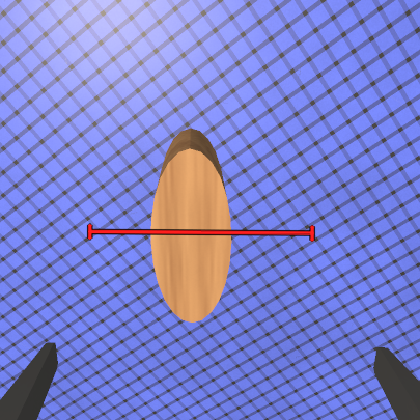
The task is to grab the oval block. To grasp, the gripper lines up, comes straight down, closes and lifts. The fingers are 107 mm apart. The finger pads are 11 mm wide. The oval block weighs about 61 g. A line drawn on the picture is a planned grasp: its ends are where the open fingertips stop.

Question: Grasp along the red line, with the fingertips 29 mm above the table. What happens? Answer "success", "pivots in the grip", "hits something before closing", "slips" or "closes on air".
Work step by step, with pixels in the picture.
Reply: Open fingertips: (90, 231) and (312, 233)
Way in: clear.
The fingers overlap it by 12 mm from their tips.
Width at the pads: 36 mm
Once gripped, the pads press on it head-on.
Weight: about 61 g
Center of mass: (191, 222), 2 mm horizontally from the middle of where it's gripped
The pads can hold that.
Answer: success
